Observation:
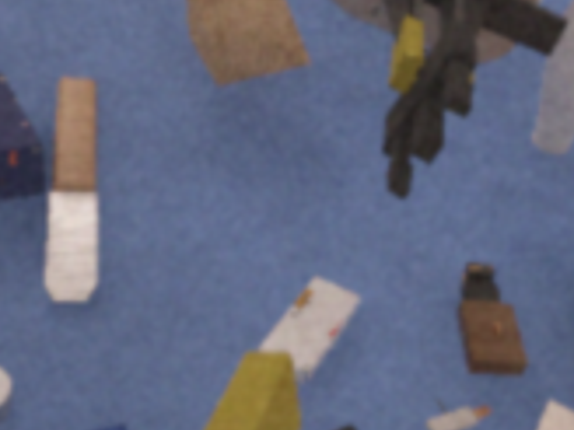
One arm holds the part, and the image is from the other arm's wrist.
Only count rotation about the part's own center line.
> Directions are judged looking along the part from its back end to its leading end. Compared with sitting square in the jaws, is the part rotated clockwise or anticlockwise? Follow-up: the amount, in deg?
anticlockwise, 10 degrees

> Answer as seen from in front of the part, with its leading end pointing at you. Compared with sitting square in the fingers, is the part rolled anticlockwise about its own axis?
no

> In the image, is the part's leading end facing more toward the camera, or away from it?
toward

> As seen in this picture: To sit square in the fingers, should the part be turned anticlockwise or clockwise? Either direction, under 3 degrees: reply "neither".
anticlockwise

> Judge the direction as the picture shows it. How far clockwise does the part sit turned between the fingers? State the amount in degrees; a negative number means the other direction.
10
